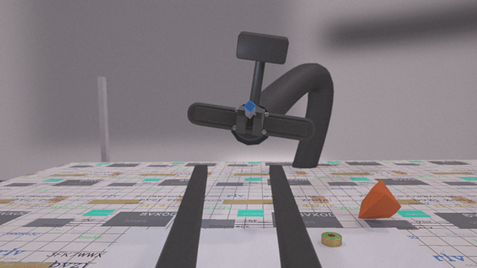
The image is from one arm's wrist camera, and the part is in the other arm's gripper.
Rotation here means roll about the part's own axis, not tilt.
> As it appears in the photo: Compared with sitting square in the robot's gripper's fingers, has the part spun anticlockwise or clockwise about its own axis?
Clockwise
